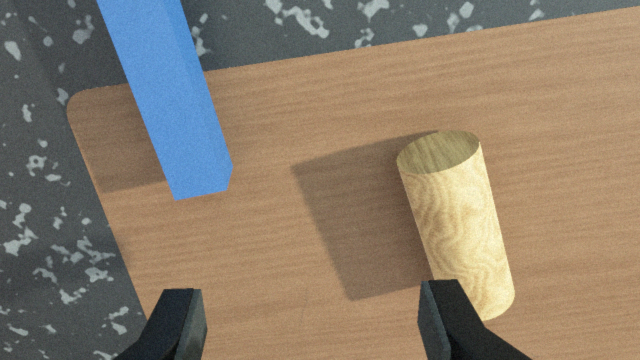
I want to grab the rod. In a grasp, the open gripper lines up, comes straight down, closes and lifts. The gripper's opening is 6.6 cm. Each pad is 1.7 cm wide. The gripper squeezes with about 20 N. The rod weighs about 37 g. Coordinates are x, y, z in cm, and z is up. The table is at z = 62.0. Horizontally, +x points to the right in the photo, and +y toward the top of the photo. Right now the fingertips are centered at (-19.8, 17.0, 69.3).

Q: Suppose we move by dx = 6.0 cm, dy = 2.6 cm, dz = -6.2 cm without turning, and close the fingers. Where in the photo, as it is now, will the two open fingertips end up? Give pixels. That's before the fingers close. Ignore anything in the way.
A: (376, 147) and (542, 143)

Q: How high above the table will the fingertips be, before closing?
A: 1.2 cm

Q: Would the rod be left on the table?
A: No

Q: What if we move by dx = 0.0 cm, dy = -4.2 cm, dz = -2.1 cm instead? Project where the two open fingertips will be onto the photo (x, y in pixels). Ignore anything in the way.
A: (225, 357) and (397, 351)
